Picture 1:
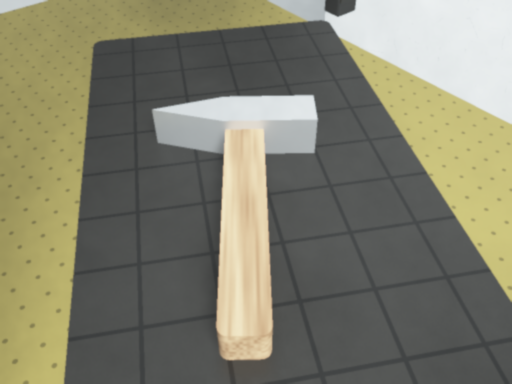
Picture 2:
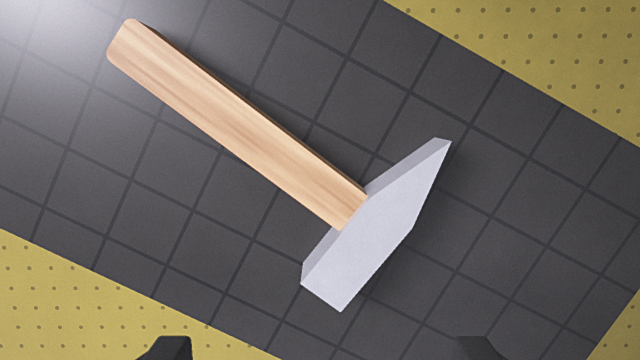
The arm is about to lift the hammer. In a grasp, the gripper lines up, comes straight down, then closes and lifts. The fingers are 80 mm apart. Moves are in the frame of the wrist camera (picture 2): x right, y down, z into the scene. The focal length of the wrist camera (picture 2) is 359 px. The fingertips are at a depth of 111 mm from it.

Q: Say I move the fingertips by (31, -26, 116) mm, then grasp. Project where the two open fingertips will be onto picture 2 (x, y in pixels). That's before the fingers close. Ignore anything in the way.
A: (307, 224) and (433, 224)

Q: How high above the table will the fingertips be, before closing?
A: 8 mm

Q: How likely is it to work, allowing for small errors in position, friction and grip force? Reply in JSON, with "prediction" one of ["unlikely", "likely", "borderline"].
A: {"prediction": "borderline"}

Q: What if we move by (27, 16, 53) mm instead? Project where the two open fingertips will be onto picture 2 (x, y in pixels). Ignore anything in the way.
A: (292, 333) and (467, 333)

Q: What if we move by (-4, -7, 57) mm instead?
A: (227, 279) and (398, 279)

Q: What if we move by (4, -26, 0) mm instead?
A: (207, 269) and (465, 269)
